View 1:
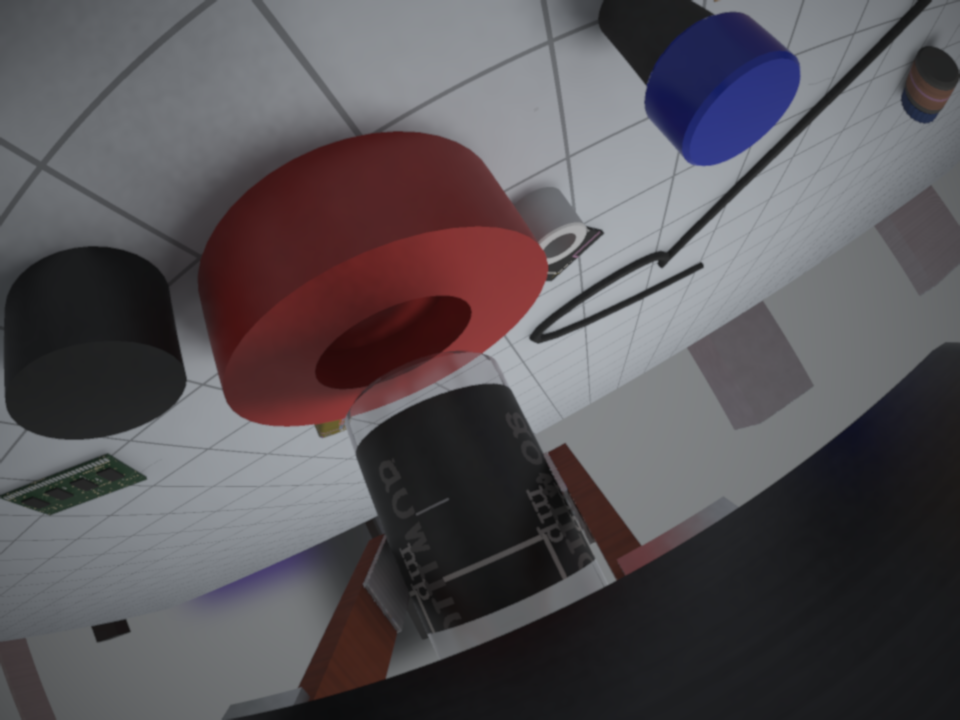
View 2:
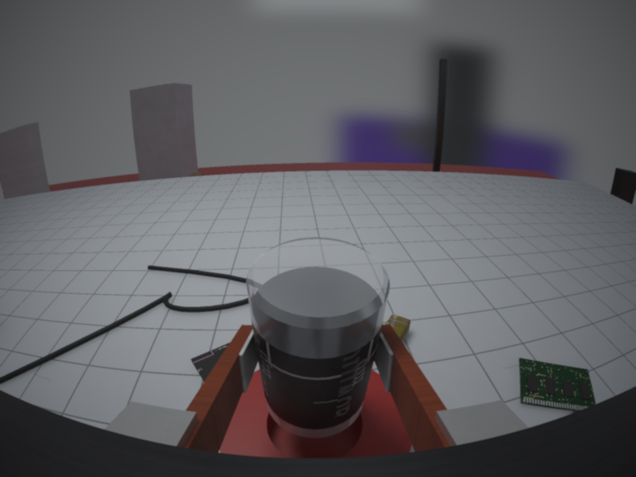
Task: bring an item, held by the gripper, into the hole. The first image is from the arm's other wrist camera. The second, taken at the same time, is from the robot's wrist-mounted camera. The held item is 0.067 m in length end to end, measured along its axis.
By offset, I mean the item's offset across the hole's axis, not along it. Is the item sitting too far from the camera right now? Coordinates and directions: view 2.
Yes
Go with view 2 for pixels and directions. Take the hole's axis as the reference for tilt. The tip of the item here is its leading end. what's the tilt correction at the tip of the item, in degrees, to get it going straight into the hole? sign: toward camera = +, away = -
+6°
